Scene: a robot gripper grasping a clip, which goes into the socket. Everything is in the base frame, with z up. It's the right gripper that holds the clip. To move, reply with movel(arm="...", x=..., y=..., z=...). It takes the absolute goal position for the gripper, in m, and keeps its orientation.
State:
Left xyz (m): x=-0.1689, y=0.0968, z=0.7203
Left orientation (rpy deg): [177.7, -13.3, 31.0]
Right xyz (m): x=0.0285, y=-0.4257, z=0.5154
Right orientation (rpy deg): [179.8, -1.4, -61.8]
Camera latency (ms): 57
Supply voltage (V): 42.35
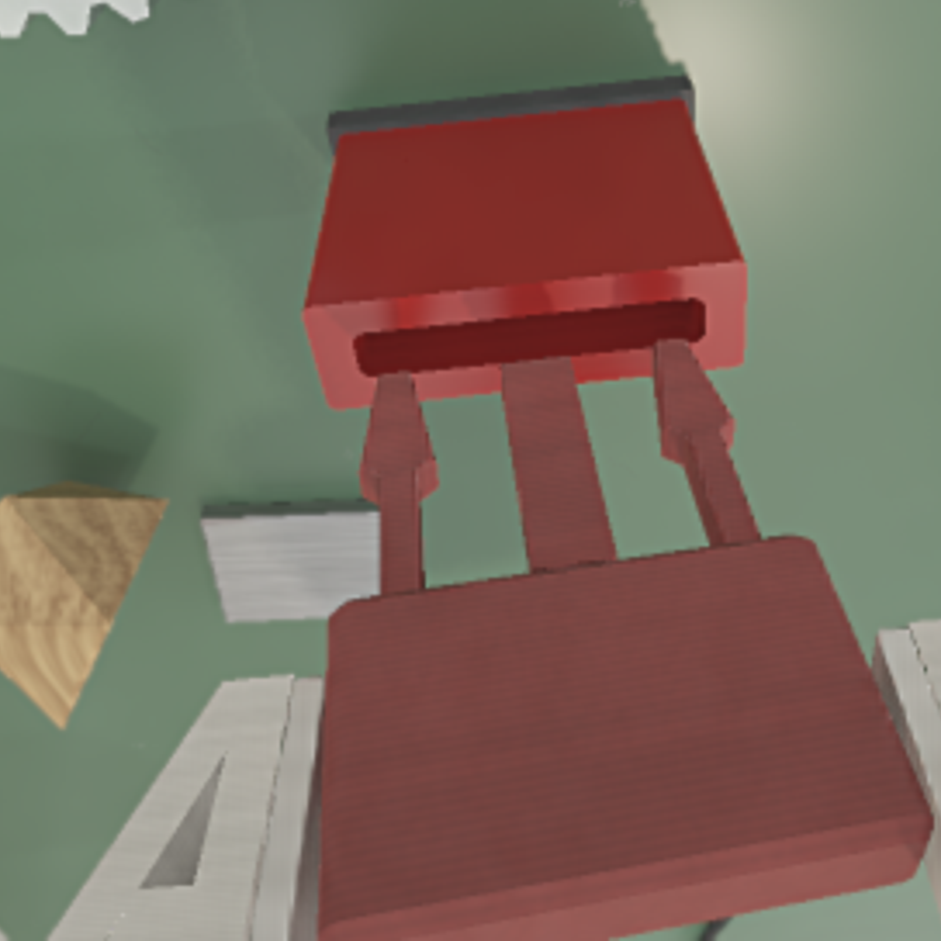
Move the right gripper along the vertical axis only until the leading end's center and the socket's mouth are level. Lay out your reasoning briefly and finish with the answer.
Now at x=0.0285, y=-0.4257, z=0.5154
Move by x=0.0000, y=0.0000, z=-0.0031
x: 0.0285 + 0.0000 = 0.0285
y: -0.4257 + 0.0000 = -0.4257
z: 0.5154 - 0.0031 = 0.5123
Final answer: movel(arm="right", x=0.0285, y=-0.4257, z=0.5123)
